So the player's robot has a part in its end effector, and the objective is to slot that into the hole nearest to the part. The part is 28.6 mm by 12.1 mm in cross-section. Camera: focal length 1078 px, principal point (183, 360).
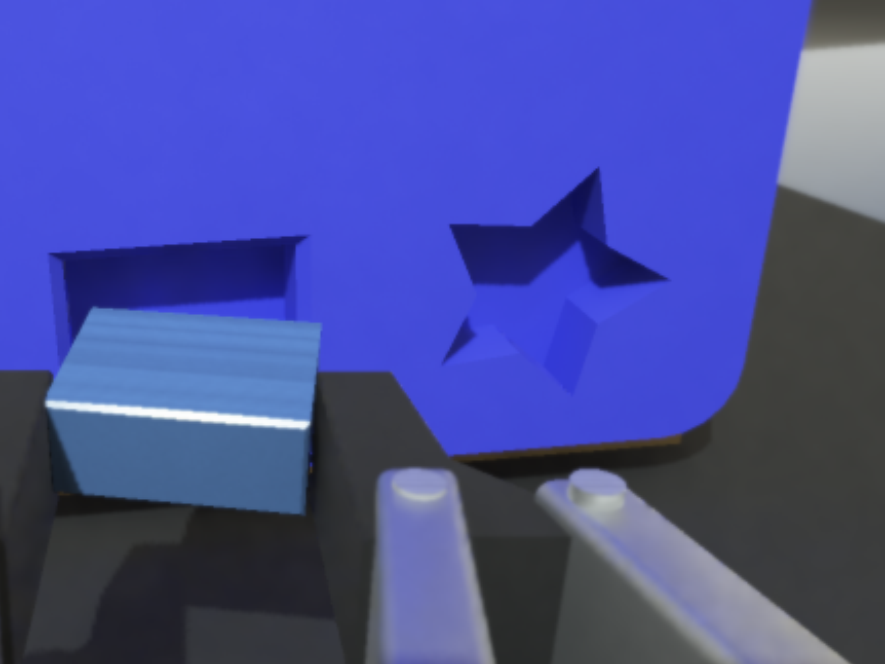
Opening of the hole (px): (184, 316)
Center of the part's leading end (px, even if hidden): (205, 356)
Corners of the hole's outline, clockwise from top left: (62, 264), (298, 248), (298, 365), (73, 383)
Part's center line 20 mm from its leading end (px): (179, 444)
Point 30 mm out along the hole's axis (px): (204, 401)
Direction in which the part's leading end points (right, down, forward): [0.16, -0.49, 0.86]
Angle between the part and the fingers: 12°
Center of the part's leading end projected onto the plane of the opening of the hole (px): (182, 270)
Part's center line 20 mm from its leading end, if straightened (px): (225, 429)
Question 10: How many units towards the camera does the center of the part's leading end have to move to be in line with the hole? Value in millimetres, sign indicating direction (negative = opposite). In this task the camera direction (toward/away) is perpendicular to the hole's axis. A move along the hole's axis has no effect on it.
-7.5
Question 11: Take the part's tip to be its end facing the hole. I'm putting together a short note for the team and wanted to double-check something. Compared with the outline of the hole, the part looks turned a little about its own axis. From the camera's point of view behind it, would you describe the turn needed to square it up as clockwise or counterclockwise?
Counterclockwise
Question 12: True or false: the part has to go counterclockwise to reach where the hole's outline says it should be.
True.
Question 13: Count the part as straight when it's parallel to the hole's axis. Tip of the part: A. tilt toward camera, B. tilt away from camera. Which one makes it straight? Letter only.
B
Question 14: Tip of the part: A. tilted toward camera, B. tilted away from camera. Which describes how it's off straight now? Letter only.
A
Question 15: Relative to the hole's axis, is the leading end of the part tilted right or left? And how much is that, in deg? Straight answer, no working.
Right, 15°
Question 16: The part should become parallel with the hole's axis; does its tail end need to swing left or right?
Right
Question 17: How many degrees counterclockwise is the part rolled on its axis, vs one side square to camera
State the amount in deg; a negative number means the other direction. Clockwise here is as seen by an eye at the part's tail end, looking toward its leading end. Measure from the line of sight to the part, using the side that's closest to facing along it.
14
